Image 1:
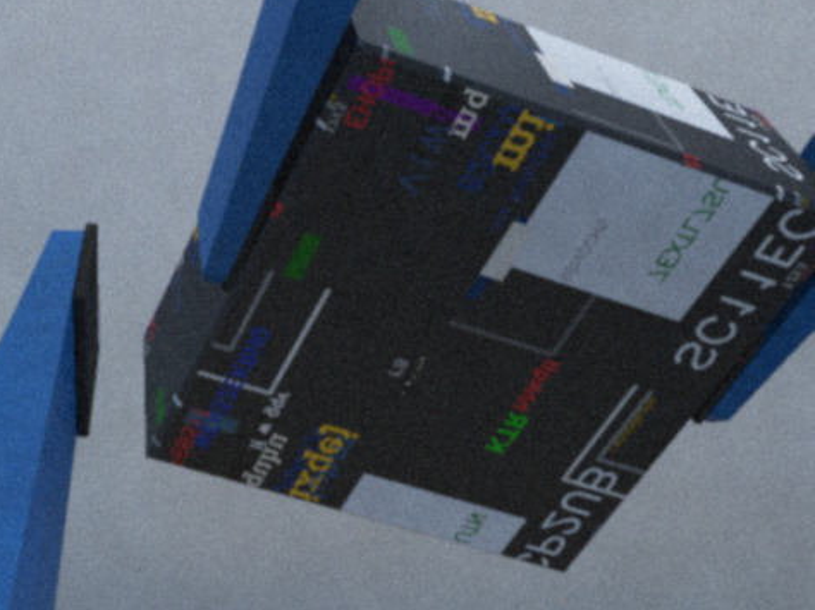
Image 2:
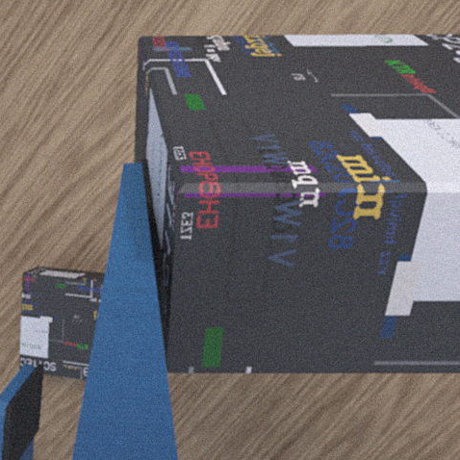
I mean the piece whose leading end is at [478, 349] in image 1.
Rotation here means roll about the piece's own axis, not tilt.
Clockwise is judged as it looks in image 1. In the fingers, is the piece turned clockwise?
yes
